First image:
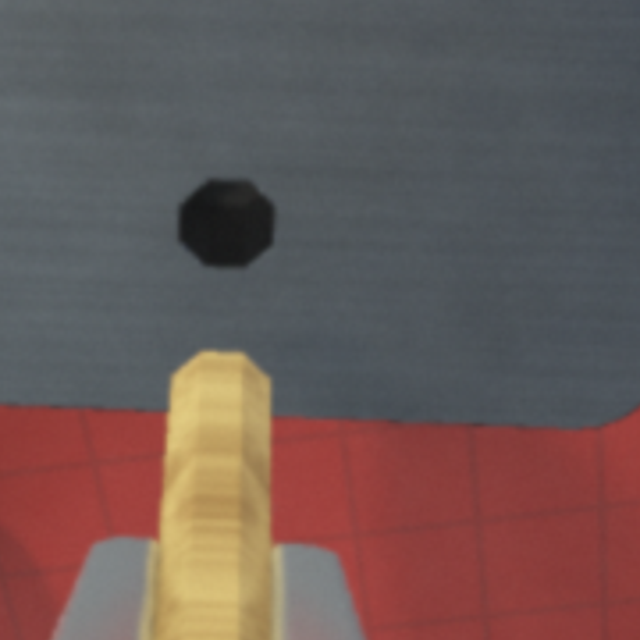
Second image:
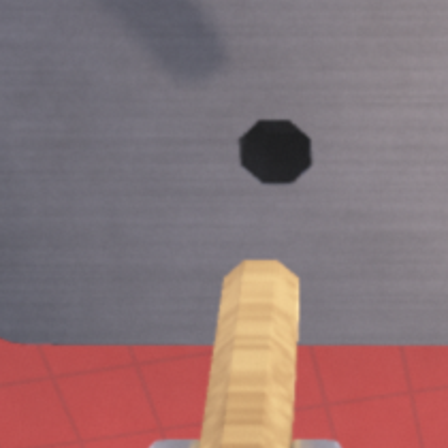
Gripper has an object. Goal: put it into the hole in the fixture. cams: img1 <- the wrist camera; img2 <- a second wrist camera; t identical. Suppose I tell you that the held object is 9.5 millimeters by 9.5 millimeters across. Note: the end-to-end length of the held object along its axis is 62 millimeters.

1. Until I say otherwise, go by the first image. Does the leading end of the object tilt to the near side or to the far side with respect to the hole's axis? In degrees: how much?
0 degrees
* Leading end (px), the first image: x=220, y=393
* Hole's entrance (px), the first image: x=227, y=225
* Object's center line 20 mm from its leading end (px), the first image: x=216, y=509
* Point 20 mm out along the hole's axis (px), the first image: x=224, y=308
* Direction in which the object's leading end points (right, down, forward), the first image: [0.02, -0.62, 0.79]
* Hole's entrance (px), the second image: x=275, y=152
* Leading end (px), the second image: x=262, y=289
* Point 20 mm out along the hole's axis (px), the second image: x=268, y=219
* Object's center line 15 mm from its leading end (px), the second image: x=255, y=360
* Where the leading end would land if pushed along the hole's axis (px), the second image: x=275, y=152
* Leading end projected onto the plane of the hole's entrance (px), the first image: x=227, y=225
